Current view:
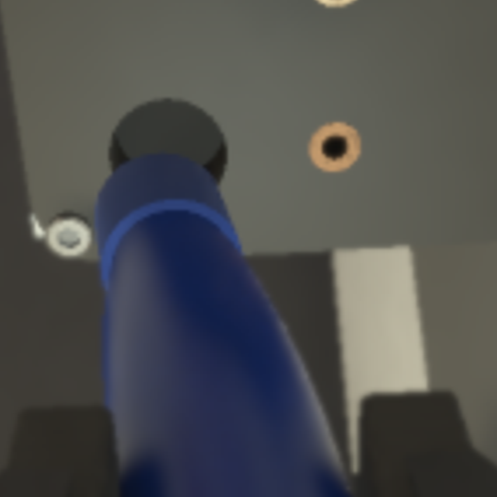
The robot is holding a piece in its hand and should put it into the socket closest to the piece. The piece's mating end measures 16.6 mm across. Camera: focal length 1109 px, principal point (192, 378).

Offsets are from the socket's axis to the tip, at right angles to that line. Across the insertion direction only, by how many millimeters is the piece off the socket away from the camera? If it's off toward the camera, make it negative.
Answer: -2.9 mm
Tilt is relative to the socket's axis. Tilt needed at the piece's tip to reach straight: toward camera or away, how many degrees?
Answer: Toward, 3°
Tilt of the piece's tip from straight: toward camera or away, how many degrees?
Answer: Away, 3°
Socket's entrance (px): (168, 156)
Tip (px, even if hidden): (158, 212)
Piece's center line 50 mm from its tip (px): (214, 430)
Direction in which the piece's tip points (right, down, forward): [-0.13, -0.52, 0.85]
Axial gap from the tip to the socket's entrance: 25.2 mm
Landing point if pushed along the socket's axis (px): (163, 137)
